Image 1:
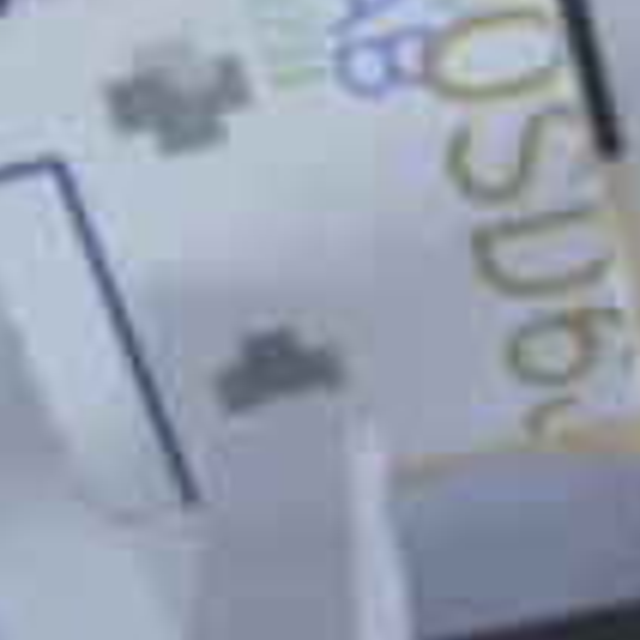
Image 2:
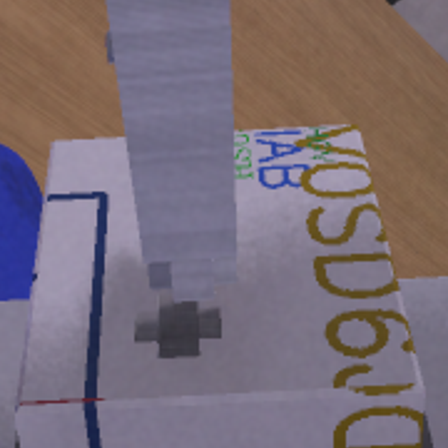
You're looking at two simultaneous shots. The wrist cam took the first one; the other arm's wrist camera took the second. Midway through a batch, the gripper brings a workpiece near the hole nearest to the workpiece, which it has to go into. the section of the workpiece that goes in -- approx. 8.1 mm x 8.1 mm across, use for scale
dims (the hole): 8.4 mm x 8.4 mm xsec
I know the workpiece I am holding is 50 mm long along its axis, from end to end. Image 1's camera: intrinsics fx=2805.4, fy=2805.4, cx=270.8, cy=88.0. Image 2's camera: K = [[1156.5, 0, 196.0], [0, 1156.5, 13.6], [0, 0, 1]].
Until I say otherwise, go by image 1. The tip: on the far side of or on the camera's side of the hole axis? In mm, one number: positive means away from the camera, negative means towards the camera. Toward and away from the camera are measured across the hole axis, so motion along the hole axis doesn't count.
-0.5

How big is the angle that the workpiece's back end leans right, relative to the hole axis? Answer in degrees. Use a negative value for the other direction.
-2

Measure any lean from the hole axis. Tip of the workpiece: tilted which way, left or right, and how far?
2° to the right

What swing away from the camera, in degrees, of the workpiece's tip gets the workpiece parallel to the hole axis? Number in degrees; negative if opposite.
-6

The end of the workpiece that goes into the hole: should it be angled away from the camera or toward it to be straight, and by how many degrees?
Toward the camera, 6°
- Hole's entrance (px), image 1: (279, 381)
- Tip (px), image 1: (310, 442)
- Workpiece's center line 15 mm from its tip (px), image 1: (308, 603)
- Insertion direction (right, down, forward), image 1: [-0.03, -0.59, 0.81]
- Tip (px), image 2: (193, 275)
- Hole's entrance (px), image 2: (177, 324)
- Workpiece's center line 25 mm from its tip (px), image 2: (173, 35)
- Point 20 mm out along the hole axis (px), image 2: (165, 160)
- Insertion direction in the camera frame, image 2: [0.05, 0.86, 0.51]
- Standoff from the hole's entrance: 6.2 mm
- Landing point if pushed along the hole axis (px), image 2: (196, 323)
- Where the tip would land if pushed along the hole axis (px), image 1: (306, 374)

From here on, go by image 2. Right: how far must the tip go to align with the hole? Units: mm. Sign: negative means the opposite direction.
-1.8
